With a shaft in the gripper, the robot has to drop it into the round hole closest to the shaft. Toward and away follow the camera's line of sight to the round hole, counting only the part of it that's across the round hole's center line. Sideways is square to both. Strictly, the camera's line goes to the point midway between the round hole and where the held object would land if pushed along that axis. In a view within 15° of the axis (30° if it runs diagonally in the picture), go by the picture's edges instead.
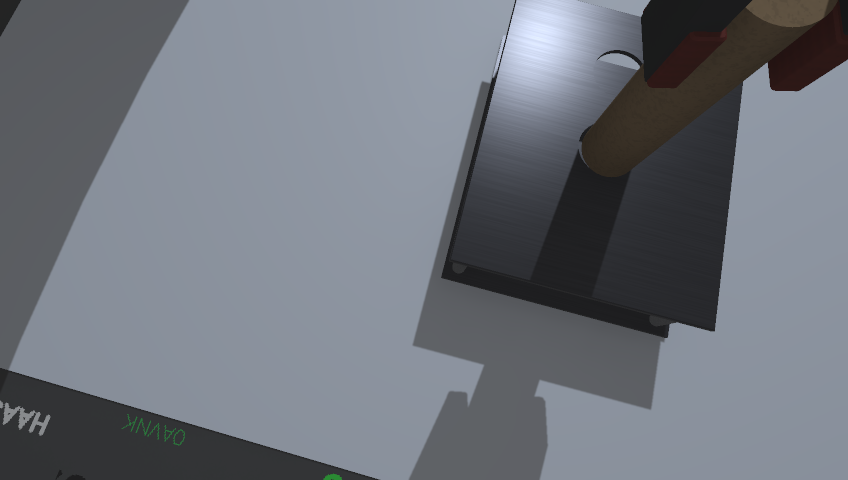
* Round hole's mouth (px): (606, 148)
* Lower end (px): (609, 149)
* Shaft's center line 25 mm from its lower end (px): (638, 121)
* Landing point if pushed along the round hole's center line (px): (606, 153)
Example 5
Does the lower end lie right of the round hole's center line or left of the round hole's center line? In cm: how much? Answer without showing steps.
Right, 0.1 cm
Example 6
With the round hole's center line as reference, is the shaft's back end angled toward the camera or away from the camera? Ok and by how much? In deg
Toward, 5.0°
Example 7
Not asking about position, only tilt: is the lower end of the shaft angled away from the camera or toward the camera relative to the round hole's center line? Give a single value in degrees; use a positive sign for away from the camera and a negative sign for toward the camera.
5.0
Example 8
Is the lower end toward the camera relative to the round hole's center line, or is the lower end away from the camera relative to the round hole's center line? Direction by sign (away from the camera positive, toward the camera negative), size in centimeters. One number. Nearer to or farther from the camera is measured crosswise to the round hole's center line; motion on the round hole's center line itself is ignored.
-0.1
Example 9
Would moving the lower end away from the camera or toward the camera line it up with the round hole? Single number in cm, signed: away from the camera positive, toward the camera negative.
0.1
